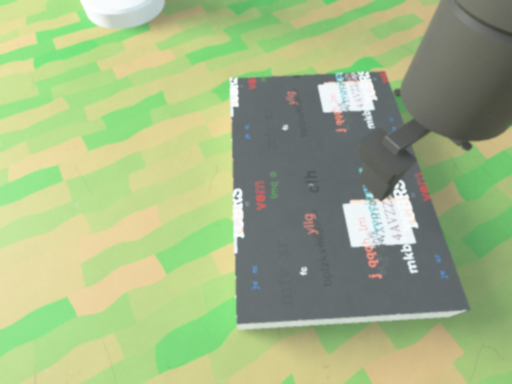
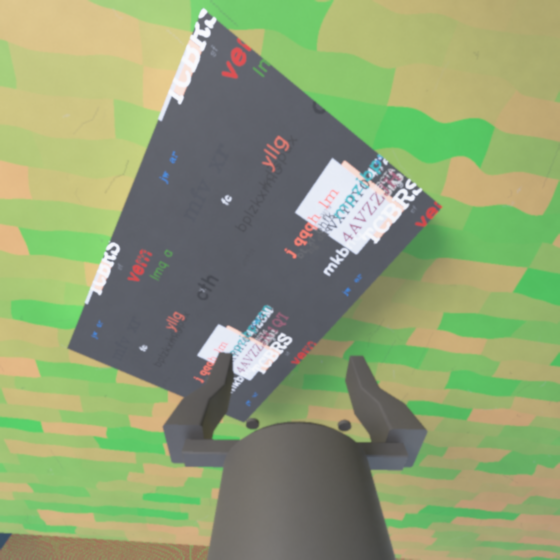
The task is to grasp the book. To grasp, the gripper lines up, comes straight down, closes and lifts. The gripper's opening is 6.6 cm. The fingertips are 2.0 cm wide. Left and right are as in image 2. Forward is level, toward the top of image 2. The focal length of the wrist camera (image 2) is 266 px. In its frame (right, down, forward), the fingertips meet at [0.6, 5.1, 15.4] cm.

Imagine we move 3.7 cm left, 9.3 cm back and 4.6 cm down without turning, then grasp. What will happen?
It slips out as the fingers close.

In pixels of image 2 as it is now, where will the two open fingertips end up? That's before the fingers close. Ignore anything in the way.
[208, 406] and [282, 408]
